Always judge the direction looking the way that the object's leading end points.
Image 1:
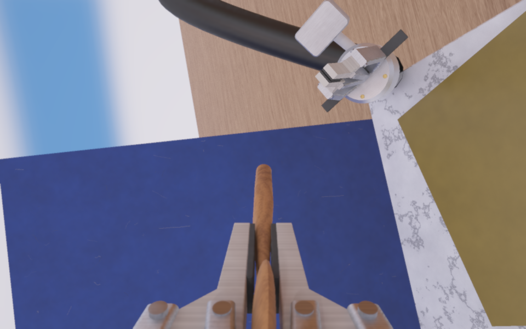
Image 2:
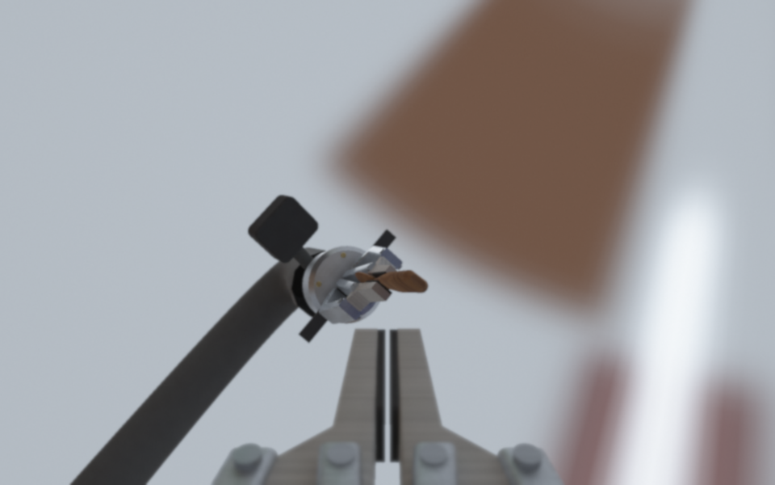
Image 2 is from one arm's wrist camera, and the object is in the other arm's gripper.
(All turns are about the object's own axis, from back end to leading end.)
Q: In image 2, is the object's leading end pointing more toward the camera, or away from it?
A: Toward
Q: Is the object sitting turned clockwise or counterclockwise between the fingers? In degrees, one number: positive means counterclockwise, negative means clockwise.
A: -5
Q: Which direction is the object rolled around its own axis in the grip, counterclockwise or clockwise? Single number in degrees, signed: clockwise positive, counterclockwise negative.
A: 5
